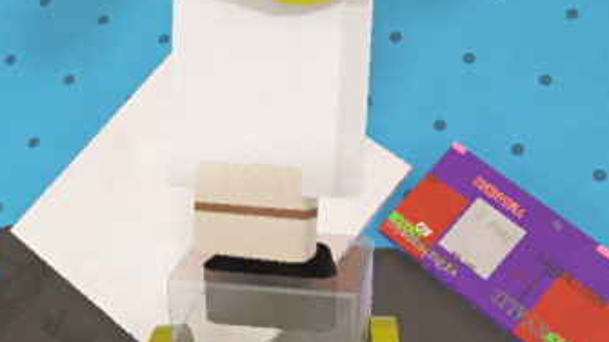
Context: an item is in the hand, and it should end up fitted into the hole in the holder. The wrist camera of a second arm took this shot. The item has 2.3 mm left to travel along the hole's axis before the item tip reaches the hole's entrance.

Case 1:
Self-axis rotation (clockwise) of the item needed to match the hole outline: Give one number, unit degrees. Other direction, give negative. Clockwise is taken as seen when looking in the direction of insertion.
-17
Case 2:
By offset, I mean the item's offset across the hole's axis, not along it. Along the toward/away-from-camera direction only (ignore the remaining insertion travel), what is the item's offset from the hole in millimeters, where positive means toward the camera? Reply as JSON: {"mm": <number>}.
{"mm": 4.0}
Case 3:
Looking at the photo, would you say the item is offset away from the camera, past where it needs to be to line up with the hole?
No
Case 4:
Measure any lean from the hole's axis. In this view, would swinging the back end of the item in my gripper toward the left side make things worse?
No
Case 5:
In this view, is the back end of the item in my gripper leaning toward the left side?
No
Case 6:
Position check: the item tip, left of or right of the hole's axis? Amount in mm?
1.5 mm left
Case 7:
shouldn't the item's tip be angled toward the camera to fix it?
no
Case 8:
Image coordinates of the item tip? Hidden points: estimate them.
[262, 254]
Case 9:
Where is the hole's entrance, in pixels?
[275, 256]
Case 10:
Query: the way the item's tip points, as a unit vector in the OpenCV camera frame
[-0.05, 0.99, 0.12]
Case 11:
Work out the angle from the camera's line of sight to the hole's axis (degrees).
64
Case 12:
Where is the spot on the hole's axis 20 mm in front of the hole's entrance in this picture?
[271, 84]
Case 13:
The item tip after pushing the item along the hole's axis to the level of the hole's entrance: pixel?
[262, 272]
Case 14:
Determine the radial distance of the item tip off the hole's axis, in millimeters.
4.3
